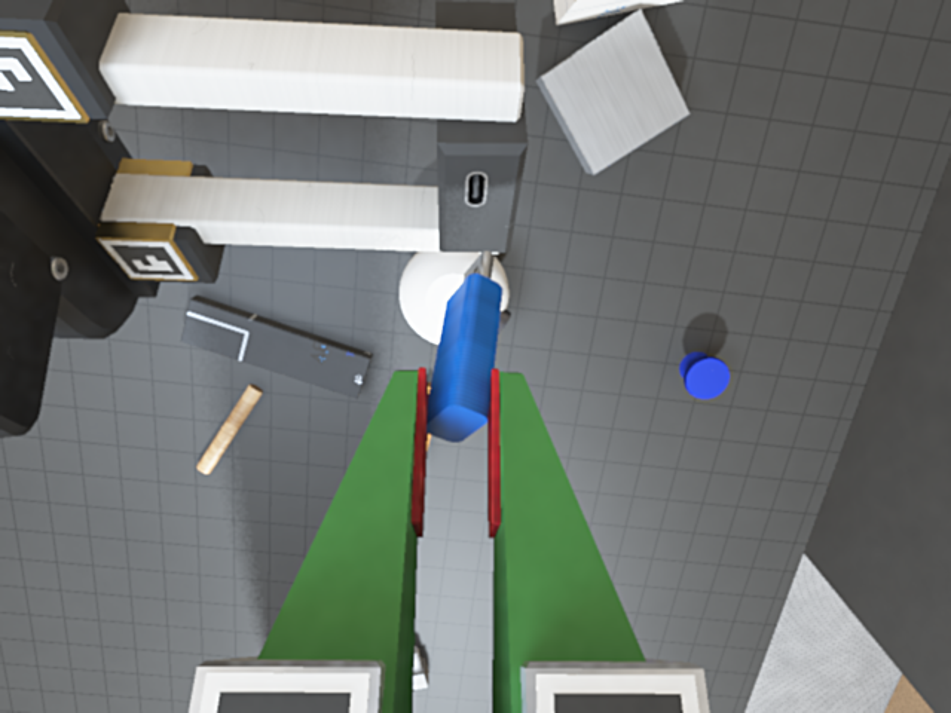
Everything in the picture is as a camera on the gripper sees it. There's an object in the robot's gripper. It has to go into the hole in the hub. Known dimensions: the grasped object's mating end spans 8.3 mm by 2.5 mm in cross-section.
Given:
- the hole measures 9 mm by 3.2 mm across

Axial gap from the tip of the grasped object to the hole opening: 18.0 mm
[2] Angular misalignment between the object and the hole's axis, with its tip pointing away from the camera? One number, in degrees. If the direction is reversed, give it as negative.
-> 11.7
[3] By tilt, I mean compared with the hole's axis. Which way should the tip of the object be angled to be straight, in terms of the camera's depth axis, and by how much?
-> Toward the camera, 11.7°
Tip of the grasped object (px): (478, 265)
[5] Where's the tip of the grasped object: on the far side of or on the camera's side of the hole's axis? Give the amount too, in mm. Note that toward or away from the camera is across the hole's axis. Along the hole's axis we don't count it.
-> 1.2 mm to the camera's side
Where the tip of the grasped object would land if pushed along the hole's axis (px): (475, 185)
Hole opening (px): (476, 189)
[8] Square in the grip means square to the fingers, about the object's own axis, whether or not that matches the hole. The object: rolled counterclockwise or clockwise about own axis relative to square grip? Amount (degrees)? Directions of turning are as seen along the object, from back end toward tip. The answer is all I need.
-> 28.2° clockwise
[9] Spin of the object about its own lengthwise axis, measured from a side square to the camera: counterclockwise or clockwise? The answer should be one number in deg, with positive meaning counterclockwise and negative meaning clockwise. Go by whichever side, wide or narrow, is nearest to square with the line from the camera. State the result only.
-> -24.2
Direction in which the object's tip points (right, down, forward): [0.11, -0.80, 0.59]
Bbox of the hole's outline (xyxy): [467, 173, 485, 204]
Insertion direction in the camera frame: [-0.04, -0.91, 0.42]
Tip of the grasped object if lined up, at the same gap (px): (480, 268)
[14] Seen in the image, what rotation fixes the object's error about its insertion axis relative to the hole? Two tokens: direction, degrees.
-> anticlockwise 27.0
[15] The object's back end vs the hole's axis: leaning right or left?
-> Left
